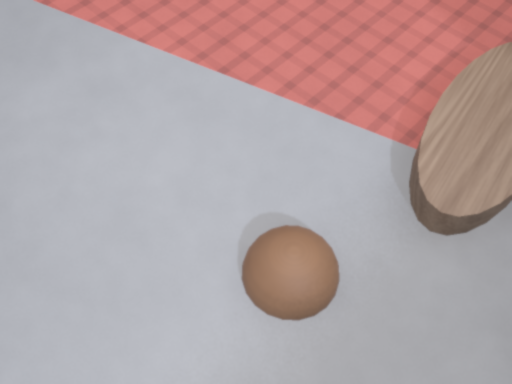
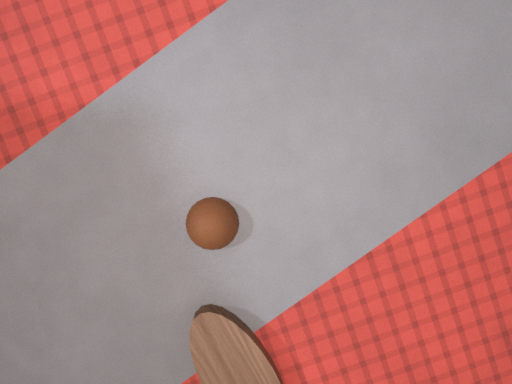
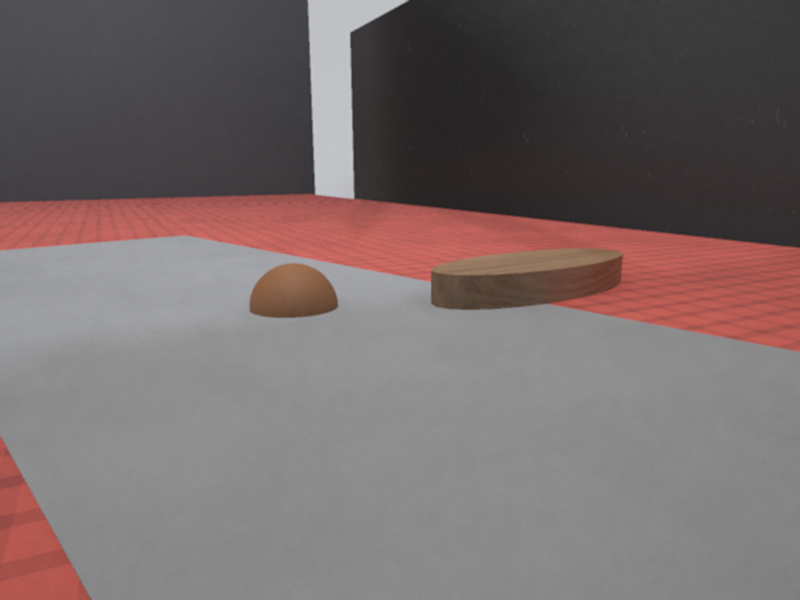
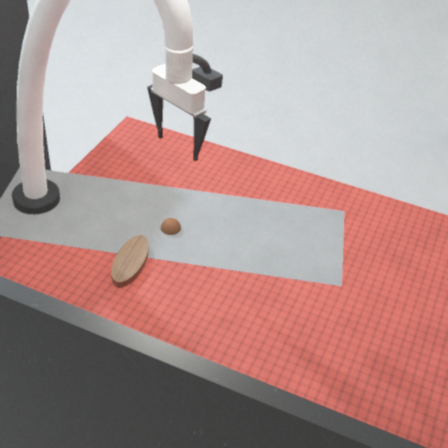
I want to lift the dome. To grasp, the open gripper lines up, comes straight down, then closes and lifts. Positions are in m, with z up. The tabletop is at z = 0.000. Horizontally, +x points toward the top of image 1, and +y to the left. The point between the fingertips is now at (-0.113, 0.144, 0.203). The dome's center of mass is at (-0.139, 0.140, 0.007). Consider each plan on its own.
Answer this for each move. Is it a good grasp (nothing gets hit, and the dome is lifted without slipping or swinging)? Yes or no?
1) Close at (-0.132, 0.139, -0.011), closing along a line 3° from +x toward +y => No
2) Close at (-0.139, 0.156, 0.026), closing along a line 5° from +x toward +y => No
